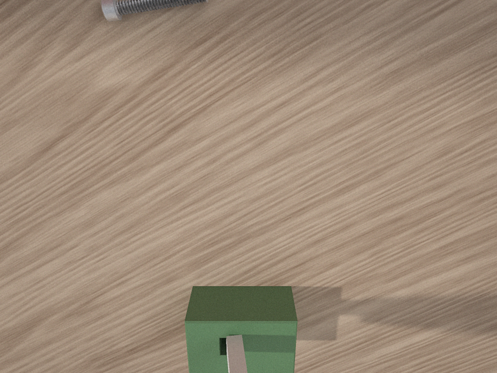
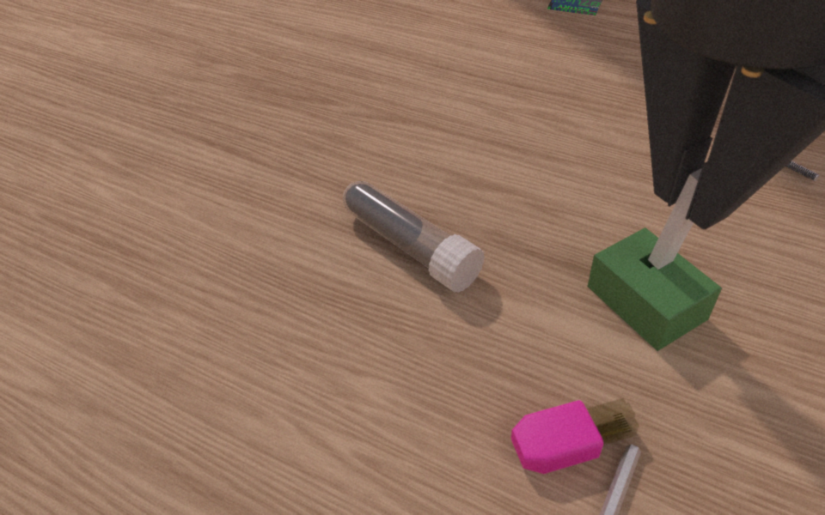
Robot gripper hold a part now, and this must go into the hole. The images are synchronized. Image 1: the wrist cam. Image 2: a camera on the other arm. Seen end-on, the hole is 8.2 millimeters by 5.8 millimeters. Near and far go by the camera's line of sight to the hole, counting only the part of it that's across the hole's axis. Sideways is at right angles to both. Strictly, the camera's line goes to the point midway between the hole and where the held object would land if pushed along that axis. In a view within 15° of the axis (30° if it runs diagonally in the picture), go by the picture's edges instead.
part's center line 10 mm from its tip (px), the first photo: (236, 367)
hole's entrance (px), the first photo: (227, 346)

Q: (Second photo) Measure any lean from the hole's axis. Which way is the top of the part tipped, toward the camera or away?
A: toward

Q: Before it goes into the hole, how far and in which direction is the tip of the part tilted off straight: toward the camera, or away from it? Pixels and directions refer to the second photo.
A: 4° away from the camera
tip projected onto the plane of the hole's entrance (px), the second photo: (660, 261)
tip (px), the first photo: (234, 343)
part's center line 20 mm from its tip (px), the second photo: (677, 228)
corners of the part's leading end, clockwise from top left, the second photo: (648, 259), (662, 251), (672, 261), (658, 269)

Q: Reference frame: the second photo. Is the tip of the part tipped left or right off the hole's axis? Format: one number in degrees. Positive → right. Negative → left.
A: -6

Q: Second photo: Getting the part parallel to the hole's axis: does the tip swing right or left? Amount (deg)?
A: 6° right
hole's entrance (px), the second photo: (652, 259)
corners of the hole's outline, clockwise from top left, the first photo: (219, 338), (235, 338), (235, 355), (220, 355)
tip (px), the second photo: (660, 260)
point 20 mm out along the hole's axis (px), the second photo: (663, 223)

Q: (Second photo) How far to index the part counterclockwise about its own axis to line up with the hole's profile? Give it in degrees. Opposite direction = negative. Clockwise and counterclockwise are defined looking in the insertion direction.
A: 0
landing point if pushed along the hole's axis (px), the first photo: (234, 342)
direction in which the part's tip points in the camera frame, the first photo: [-0.13, -0.37, 0.92]

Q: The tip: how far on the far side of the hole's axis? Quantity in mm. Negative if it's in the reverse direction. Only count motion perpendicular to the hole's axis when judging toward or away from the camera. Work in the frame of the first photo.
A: -2.1

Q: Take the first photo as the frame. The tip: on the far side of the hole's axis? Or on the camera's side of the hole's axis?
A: camera's side

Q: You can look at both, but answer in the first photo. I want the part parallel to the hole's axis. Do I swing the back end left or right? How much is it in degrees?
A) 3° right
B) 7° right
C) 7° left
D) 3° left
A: C

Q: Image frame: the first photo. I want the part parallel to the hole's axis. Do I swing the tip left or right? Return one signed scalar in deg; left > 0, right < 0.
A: -7
